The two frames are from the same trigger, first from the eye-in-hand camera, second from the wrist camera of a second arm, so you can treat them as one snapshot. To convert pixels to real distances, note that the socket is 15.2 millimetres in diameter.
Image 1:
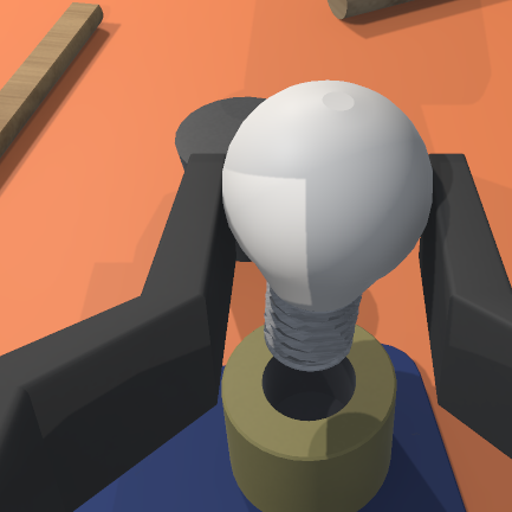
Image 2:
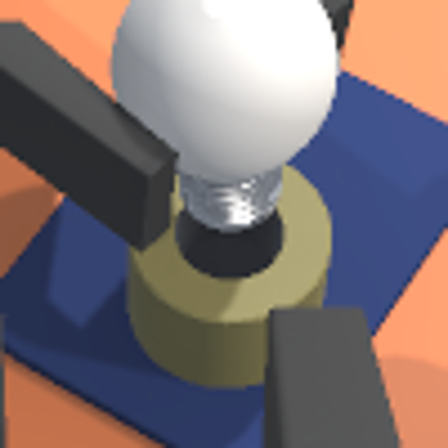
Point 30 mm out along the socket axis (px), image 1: (306, 248)
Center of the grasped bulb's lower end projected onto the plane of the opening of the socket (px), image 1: (309, 381)
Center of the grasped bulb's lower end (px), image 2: (230, 186)
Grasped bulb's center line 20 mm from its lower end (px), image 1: (320, 243)
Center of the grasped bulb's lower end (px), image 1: (308, 336)
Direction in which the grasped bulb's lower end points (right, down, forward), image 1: [-0.10, 0.77, 0.63]
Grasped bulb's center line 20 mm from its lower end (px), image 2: (226, 110)
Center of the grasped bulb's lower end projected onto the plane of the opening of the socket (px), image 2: (227, 231)
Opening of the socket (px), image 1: (309, 379)
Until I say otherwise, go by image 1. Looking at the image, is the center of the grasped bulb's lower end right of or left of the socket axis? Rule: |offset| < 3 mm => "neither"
neither
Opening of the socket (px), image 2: (229, 232)
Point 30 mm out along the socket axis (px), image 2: (238, 108)
